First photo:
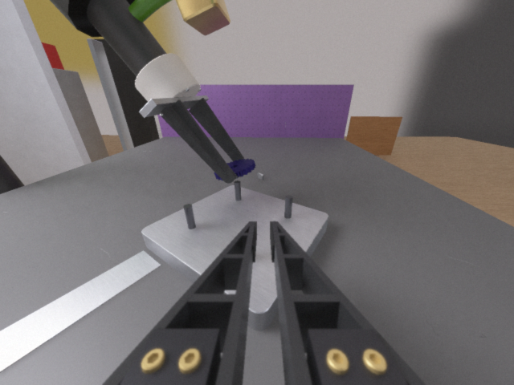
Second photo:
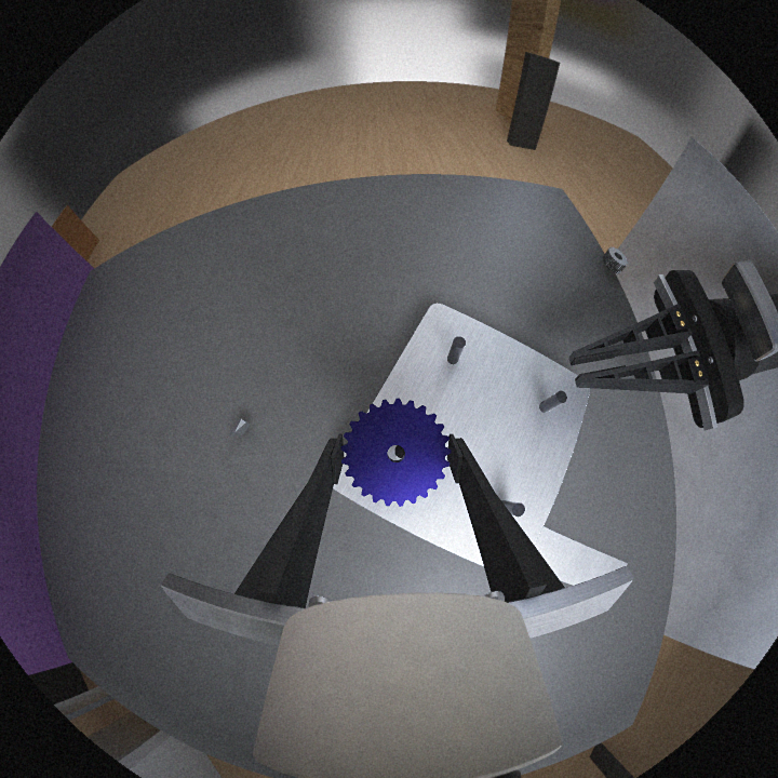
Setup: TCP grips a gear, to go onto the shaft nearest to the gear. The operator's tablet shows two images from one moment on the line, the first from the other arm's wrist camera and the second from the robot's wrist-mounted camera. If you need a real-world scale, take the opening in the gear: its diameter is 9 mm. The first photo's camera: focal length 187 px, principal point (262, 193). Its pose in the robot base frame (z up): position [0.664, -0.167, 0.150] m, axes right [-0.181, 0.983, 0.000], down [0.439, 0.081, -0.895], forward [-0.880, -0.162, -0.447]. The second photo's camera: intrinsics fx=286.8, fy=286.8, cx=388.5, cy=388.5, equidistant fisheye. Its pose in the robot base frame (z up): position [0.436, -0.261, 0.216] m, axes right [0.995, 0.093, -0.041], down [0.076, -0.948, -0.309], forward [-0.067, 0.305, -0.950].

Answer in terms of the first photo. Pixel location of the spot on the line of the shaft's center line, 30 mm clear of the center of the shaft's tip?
(235, 160)

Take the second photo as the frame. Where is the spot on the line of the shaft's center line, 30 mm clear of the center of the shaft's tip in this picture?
(402, 444)

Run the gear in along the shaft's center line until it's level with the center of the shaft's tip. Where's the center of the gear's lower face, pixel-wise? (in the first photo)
(236, 180)

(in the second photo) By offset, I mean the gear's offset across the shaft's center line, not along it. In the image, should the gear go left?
No

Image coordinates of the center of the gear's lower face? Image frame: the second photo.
(395, 452)

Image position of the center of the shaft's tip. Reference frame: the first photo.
(237, 181)

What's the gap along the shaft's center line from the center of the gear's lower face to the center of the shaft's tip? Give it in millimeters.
14.1 mm

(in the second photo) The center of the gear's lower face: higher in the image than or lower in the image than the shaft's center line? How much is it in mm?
1.9 mm lower

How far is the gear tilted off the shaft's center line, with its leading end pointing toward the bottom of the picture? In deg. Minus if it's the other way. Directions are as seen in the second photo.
-13

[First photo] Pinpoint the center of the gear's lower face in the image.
(235, 171)

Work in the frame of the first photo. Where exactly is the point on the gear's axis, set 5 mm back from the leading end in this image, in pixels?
(234, 167)

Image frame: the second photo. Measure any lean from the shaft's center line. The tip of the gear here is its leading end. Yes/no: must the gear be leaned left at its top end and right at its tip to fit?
yes

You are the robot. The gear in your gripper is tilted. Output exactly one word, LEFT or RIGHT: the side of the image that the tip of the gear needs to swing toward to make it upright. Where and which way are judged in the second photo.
RIGHT

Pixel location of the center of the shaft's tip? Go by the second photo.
(402, 451)

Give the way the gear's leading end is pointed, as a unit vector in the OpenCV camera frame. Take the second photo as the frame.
[-0.01, 0.08, 1.00]

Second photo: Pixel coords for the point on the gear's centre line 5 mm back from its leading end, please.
(396, 453)

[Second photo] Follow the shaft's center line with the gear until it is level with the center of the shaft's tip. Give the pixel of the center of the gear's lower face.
(396, 454)
